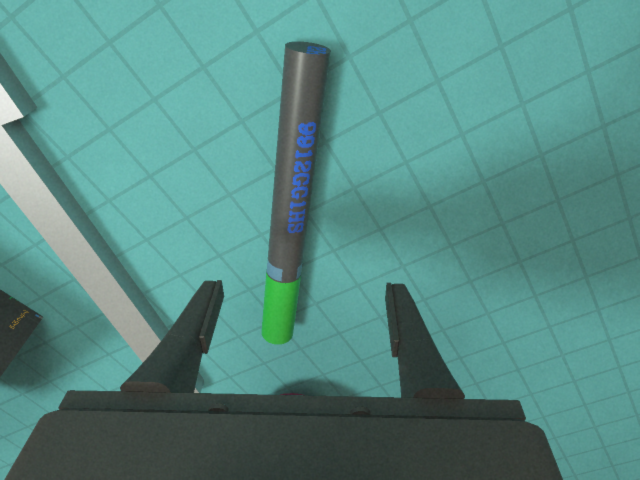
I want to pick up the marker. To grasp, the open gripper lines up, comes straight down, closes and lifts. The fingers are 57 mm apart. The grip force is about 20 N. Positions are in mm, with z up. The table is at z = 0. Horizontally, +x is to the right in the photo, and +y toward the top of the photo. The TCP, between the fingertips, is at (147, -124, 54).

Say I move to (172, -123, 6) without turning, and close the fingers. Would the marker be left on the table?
Yes
